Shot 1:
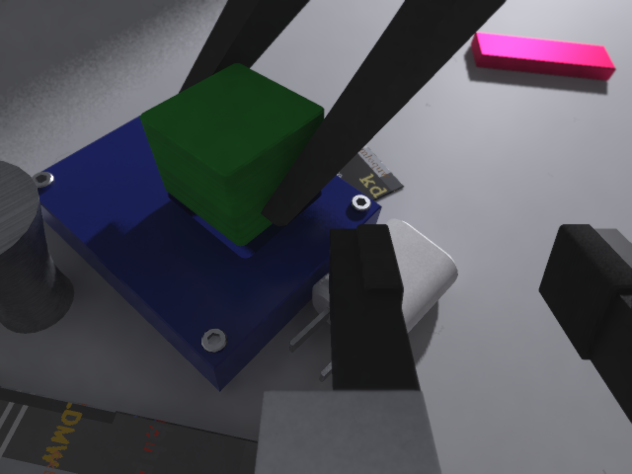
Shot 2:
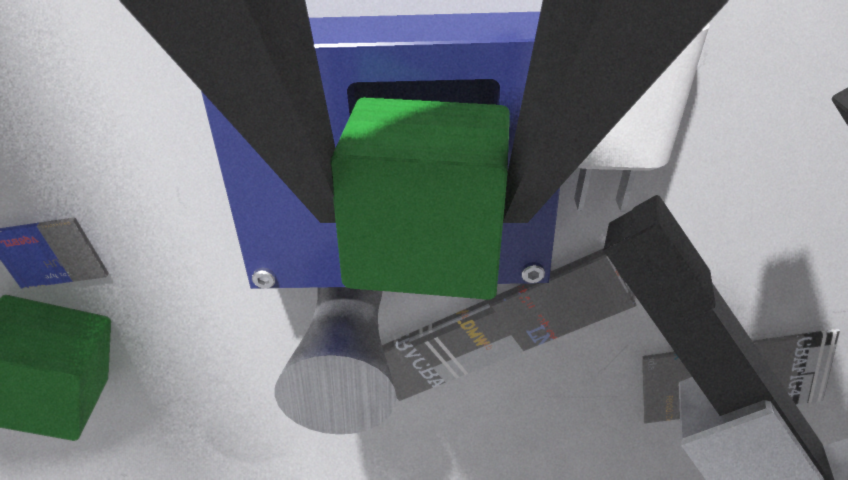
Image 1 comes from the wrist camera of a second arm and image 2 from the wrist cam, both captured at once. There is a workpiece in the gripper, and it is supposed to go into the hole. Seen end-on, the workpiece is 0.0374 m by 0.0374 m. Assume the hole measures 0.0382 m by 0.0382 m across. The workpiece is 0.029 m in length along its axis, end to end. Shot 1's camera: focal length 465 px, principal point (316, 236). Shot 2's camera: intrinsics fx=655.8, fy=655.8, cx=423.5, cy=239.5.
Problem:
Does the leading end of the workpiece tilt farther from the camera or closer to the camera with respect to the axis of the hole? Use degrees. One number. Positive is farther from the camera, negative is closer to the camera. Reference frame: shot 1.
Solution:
-5
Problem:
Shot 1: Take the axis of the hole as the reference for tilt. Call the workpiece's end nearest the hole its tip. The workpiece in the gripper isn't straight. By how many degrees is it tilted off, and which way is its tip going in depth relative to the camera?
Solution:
5°, tip toward the camera
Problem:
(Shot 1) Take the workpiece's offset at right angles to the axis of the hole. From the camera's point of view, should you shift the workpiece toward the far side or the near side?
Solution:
The far side
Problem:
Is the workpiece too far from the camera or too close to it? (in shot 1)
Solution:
Too close to the camera, by 2 mm.
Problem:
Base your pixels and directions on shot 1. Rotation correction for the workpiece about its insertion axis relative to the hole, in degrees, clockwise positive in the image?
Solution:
-2
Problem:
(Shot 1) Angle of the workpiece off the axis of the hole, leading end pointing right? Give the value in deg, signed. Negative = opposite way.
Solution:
4
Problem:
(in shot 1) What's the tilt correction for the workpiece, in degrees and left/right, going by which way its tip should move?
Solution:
4° left
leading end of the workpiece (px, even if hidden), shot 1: (245, 185)
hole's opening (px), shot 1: (246, 193)
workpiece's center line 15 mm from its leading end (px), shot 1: (238, 149)
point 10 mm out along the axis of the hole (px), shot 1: (244, 173)
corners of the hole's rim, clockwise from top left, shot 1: (164, 193), (246, 137), (324, 192), (245, 261)
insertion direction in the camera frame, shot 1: [-0.09, 0.57, 0.82]
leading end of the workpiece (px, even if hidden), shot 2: (431, 167)
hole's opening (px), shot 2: (425, 148)
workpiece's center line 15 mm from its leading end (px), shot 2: (424, 199)
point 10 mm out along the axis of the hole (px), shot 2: (425, 168)
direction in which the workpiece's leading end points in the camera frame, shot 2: [0.12, -0.60, 0.79]
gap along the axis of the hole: 7 mm
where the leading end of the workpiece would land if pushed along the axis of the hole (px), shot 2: (431, 154)
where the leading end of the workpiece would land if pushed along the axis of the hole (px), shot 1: (245, 198)
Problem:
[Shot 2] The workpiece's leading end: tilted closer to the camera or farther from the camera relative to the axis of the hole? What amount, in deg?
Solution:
0°
